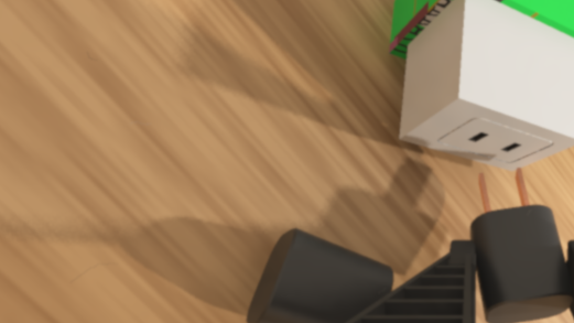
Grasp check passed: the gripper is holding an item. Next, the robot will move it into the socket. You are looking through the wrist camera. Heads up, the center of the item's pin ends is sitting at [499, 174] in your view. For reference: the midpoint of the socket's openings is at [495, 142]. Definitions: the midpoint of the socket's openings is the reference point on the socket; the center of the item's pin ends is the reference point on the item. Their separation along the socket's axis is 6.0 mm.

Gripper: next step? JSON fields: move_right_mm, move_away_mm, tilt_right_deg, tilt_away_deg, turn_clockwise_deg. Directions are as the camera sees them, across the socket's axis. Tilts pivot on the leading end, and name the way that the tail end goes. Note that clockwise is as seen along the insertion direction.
{"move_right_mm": -1.9, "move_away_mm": -13.4, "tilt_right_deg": -13, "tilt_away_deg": 12, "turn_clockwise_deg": 32}
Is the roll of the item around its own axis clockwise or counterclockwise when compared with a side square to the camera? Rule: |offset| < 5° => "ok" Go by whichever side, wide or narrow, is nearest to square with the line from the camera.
clockwise
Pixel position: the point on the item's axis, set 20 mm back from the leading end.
[510, 227]
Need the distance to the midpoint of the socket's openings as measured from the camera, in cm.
17.3 cm
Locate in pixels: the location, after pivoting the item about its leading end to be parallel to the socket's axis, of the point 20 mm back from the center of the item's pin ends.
[496, 232]
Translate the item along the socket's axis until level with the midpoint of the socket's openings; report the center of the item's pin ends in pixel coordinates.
[500, 157]
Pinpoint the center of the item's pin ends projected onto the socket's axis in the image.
[494, 160]
